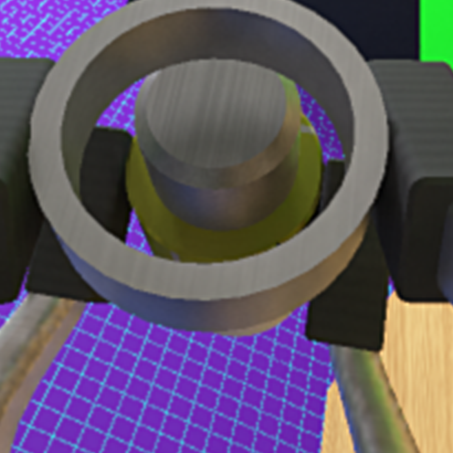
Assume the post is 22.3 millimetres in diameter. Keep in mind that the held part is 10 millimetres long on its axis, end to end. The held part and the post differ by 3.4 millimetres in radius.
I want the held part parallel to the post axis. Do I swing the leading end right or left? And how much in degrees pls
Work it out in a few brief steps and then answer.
Leading end at (212, 167)
10 mm back along its center line: (207, 120)
If it were straight, that would be at (205, 126)
The difference has a component of 3.3 px right
At about 10.13 px/mm, that's 3.3 / 10.13 = 0.3 mm
Its tail end leans asin(0.3 / 10) = 2° that way, so its leading end points left
Answer: Right, 2°

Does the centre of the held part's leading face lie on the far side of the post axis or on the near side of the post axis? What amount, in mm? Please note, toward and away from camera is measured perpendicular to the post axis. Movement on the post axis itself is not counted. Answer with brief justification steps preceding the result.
Leading end at (212, 167), post at (216, 103)
Gap along the axis ≈ 10.2 mm
Pushed straight on, it lands at (218, 201)
Its miss has a component of 97.7 px to the near side
Scale that way ≈ 7.27 px/mm
Offset = 97.7 / 7.27 = 13.4 mm
Answer: Near side, 13.4 mm
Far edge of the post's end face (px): (207, 45)
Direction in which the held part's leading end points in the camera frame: [0.02, 0.59, 0.81]
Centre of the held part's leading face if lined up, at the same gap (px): (210, 62)
